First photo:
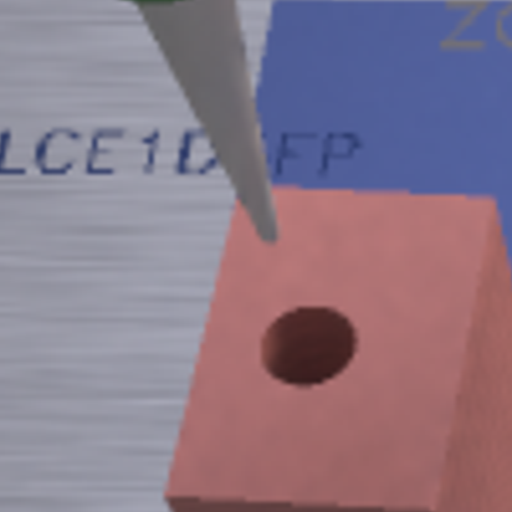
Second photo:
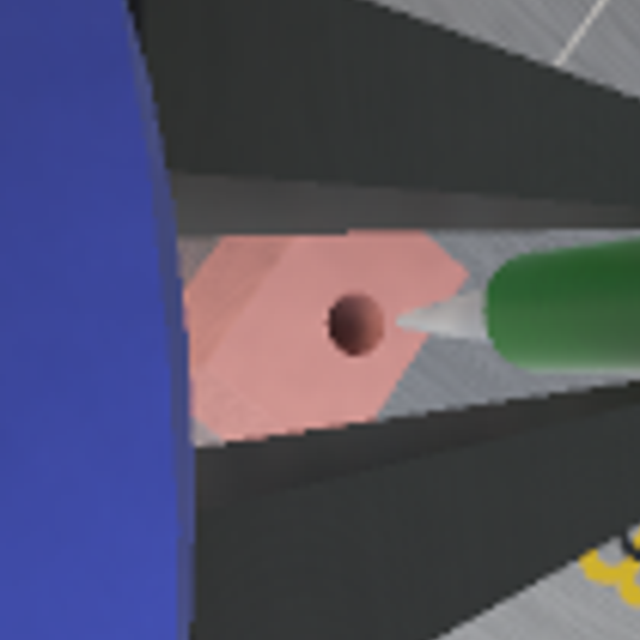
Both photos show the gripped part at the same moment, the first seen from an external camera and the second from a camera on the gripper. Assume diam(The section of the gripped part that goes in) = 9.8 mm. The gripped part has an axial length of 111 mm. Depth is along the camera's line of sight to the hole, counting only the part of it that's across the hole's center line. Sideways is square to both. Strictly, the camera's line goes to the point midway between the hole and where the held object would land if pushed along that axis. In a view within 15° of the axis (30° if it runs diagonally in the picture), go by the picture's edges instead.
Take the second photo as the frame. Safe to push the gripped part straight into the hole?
Yes. It's lined up and straight, so slide it straight in.
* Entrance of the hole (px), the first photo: (308,345)
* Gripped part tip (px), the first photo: (270,236)
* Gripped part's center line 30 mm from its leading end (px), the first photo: (199,33)
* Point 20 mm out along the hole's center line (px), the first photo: (268,228)
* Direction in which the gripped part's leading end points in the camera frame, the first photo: [0.05, 0.50, 0.86]
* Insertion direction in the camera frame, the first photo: [0.05, 0.50, 0.86]
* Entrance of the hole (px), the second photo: (356,323)
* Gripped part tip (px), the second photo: (401,320)
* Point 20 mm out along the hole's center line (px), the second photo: (404,319)
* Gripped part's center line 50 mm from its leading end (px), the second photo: (566,308)
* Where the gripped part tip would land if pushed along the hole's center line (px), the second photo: (356,324)
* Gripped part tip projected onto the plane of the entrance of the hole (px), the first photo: (307,344)
